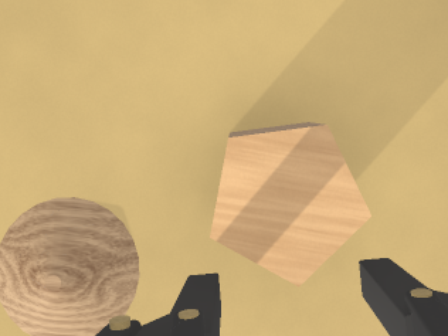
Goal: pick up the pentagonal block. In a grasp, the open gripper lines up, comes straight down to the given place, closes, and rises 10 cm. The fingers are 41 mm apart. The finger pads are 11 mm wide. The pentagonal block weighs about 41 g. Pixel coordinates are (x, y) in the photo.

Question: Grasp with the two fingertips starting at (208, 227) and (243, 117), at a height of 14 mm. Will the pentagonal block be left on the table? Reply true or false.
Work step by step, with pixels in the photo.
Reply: Way in: clear.
The fingers overlap it by 29 mm from their tips.
Width at the pads: 34 mm
Once gripped, the pads press on it about 20° from head-on.
Weight: about 41 g
Center of mass: (281, 190), 20 mm horizontally from the middle of where it's gripped
The pads can hold that.
Answer: false
